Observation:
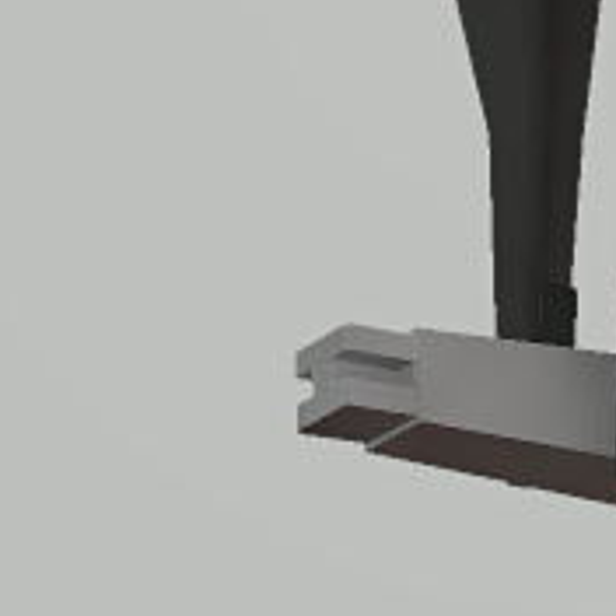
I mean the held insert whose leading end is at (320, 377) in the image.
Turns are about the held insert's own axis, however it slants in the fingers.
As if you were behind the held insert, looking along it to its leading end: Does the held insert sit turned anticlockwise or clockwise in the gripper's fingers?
Clockwise

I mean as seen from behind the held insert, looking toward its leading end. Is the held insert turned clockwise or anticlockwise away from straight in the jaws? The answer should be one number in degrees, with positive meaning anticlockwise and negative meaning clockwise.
-15.3

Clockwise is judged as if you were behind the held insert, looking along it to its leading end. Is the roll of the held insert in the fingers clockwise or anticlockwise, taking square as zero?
Clockwise
